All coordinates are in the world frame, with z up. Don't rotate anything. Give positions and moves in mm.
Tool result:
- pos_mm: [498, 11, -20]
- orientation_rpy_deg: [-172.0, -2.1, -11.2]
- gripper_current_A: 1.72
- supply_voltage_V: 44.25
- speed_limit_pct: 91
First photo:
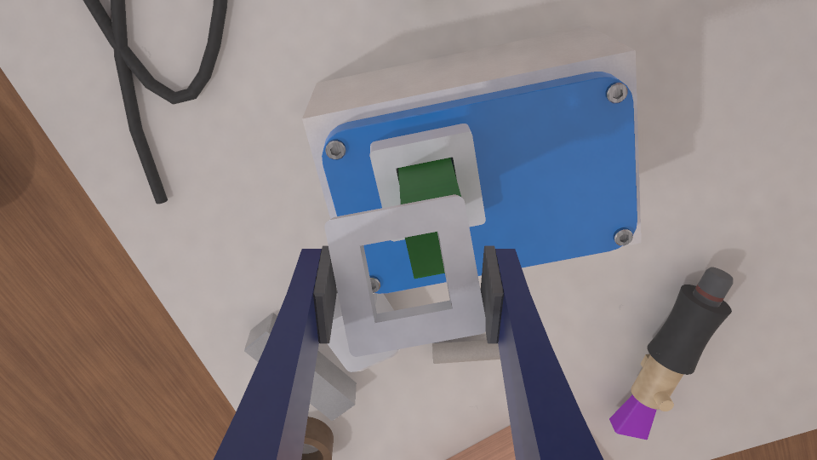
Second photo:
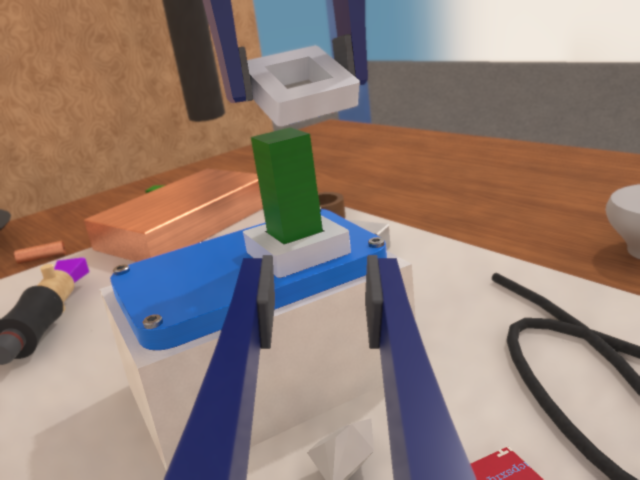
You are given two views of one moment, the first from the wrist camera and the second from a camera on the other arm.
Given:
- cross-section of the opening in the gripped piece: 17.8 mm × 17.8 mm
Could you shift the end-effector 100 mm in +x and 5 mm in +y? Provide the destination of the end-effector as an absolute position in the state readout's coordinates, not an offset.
[598, 16, -20]
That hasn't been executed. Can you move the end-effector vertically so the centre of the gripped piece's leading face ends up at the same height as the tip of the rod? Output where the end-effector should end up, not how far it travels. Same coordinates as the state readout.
[498, 11, -33]
